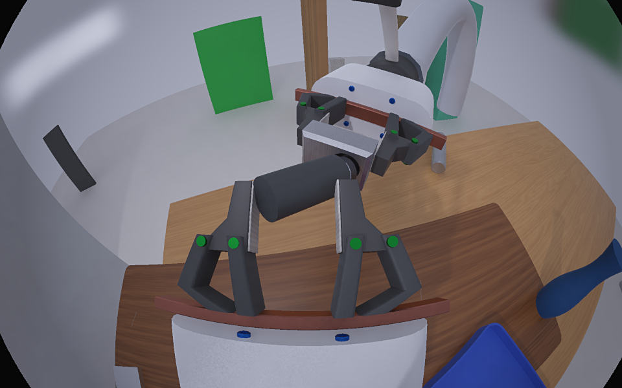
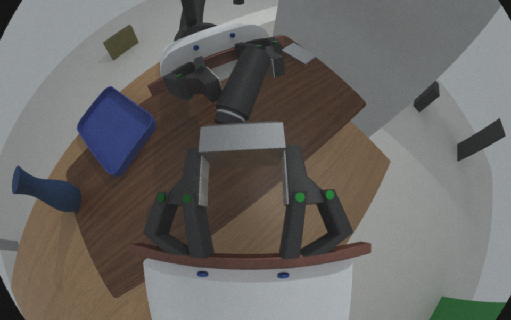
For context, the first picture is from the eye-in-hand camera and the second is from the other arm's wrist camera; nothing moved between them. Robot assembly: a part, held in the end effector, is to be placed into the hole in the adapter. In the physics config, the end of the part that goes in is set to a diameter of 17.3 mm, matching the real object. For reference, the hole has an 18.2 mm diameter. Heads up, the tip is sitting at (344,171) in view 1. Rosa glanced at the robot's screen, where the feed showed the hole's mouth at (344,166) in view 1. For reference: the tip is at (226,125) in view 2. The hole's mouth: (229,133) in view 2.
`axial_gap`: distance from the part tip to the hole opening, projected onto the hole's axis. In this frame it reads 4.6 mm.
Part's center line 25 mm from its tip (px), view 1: (311,183)
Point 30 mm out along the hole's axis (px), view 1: (322,203)
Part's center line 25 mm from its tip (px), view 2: (242,88)
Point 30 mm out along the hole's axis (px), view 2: (231,92)
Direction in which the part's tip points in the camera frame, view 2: [-0.34, 0.94, -0.04]
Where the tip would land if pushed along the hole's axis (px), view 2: (226,132)
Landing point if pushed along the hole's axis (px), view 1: (347,166)
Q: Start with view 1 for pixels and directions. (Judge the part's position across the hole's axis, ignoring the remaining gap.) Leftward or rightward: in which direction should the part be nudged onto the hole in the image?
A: Leftward
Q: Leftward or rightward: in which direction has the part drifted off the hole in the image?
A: Rightward
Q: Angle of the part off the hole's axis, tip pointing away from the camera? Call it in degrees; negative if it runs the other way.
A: 10
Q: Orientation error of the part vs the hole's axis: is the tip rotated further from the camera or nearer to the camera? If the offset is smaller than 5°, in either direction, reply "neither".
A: Further
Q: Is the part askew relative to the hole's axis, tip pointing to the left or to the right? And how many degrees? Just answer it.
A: 26° right
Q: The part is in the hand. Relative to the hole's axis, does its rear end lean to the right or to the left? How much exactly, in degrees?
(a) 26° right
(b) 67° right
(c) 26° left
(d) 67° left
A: c
